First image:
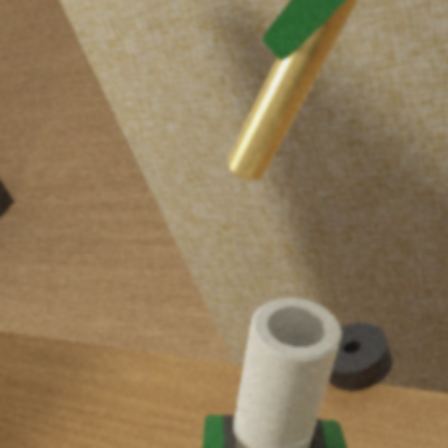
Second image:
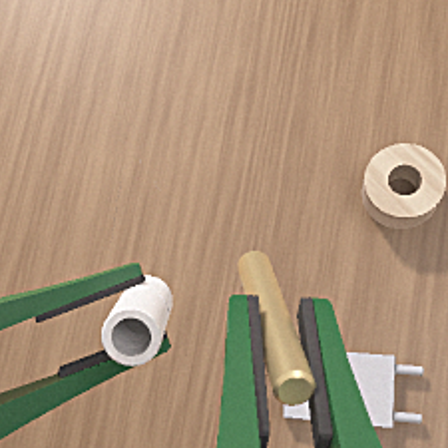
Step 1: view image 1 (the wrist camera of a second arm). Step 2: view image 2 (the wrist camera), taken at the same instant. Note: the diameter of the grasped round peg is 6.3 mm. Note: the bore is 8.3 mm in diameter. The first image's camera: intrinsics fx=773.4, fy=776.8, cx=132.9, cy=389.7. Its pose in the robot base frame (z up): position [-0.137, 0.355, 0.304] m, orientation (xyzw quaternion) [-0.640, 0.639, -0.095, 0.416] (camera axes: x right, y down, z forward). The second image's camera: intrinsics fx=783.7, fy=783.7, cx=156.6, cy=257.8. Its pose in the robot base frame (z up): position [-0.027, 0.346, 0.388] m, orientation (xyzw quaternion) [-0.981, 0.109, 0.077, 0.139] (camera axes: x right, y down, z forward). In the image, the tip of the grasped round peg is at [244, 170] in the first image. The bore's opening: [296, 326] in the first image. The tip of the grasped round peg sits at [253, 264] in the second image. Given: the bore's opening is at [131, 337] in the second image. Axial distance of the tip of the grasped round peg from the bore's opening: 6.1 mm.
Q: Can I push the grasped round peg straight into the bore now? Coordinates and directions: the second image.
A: Not yet. Tilt the grasped round peg's back end 7 degrees left and 17 degrees up in the image, pivoting on its tip. Shift the grasped round peg 24.4 mm left and 16.7 mm down in the image. Then push it straight in.
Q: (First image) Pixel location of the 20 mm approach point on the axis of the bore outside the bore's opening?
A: [323, 206]
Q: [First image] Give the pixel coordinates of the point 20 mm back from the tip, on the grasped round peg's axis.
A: [304, 53]
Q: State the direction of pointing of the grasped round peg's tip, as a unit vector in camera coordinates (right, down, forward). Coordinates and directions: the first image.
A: [-0.32, 0.62, 0.72]
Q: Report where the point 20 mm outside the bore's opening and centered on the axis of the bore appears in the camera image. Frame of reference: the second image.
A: [118, 366]
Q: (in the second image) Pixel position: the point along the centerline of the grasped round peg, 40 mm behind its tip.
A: [293, 387]
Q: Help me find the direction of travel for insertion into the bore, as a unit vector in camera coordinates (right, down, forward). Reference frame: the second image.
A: [0.09, -0.16, 0.98]
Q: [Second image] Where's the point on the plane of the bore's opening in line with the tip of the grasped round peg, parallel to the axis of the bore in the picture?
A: [252, 258]
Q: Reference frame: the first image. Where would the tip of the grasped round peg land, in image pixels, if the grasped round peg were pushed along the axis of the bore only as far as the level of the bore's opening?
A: [239, 202]
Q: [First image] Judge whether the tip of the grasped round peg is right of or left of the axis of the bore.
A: Left
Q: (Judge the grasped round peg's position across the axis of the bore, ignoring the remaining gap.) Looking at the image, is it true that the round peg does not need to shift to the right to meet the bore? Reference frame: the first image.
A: No
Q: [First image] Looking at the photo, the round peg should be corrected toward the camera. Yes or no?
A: Yes
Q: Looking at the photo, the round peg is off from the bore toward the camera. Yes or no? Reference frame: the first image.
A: No
